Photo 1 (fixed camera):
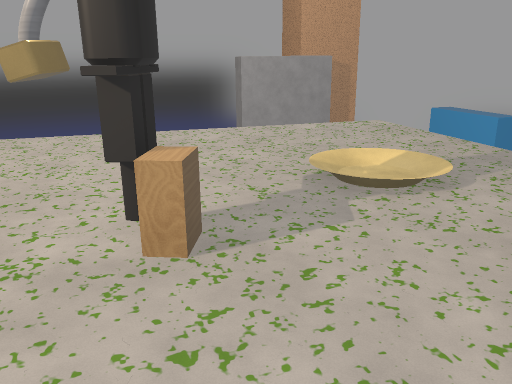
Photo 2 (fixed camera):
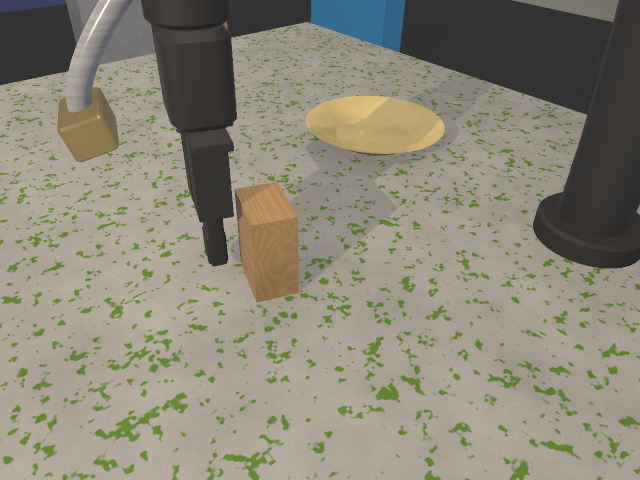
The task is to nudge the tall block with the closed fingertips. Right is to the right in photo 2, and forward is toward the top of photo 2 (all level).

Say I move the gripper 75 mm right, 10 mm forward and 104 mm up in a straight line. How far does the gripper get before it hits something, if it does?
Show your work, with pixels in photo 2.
Path of the gripper's tip: [216, 255] to [316, 126]
Height above the table: 13 mm to 117 mm
After 15 mm, a finger hits the tall block at [242, 206].
Answer: About 15 mm
